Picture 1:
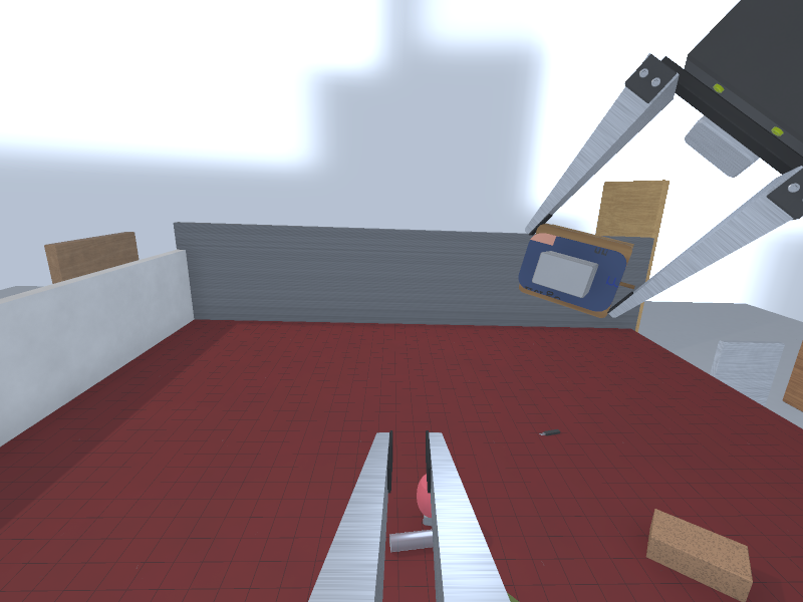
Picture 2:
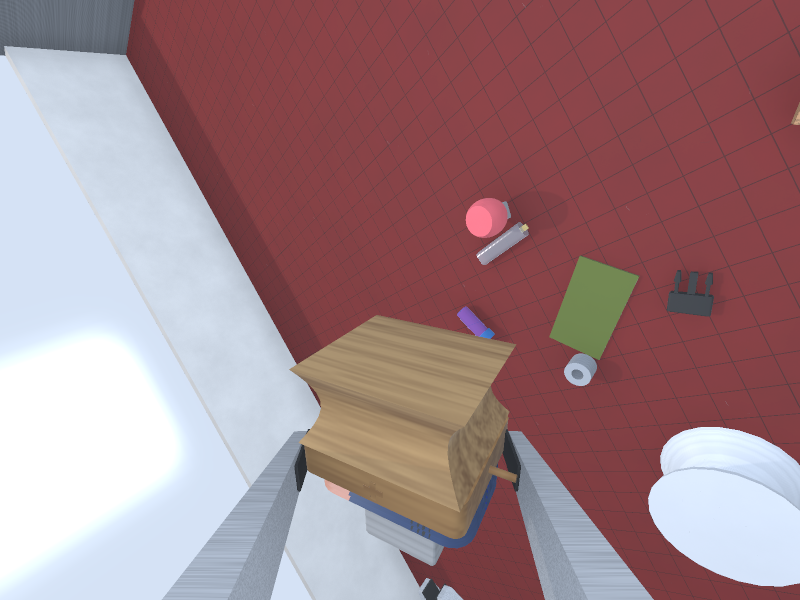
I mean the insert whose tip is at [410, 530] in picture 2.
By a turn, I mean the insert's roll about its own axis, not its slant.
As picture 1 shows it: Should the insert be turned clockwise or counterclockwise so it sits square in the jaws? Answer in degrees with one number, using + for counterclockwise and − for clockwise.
-29
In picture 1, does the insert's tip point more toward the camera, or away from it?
Toward
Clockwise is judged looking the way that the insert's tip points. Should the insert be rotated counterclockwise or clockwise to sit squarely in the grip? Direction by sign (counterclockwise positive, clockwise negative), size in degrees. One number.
29
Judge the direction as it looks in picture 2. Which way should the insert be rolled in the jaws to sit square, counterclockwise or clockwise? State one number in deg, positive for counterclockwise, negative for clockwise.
29
